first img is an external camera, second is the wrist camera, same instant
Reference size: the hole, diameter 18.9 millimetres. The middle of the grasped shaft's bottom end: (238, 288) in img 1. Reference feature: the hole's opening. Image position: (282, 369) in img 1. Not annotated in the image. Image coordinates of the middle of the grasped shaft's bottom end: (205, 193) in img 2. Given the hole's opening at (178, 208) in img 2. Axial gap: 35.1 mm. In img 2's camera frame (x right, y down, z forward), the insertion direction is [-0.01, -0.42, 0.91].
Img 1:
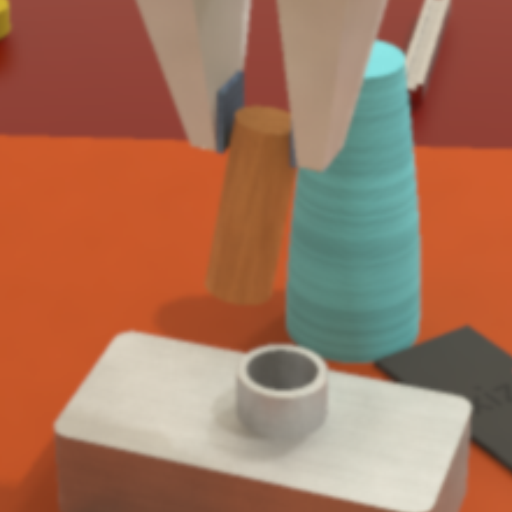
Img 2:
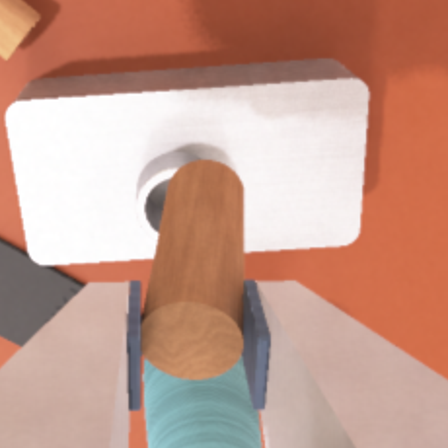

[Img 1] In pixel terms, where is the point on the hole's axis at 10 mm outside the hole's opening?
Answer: (282, 337)
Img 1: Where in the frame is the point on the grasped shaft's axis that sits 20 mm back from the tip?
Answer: (251, 215)
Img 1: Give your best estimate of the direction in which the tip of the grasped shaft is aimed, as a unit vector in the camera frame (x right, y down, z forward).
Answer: [-0.13, 0.92, 0.38]
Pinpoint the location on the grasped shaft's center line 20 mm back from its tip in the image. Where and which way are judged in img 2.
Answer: (200, 248)
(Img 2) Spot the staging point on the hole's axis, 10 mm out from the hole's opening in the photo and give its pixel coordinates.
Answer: (180, 224)
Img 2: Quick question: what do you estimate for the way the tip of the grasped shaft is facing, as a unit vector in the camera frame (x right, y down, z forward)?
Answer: [0.12, -0.54, 0.83]
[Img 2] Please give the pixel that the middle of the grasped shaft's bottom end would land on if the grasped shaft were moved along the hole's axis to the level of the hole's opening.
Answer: (195, 141)
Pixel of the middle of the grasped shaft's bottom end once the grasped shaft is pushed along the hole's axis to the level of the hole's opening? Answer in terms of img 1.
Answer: (238, 406)
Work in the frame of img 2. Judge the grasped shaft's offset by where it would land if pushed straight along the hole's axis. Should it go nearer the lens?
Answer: No
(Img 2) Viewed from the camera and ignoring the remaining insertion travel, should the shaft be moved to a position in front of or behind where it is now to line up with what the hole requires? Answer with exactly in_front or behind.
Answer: behind
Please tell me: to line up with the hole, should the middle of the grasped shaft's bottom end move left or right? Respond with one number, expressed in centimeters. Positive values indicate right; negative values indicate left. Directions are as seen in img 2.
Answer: -0.7
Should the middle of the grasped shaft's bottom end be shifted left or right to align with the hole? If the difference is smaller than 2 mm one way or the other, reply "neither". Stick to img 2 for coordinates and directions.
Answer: Left
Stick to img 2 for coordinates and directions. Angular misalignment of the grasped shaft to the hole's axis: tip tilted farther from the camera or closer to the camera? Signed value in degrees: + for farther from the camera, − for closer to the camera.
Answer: -7.0
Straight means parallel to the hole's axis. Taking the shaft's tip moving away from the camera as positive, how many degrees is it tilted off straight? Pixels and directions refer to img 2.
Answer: -7.0°
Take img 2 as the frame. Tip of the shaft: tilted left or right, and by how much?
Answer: Right by 8.3°
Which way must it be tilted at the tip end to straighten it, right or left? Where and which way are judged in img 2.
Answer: left
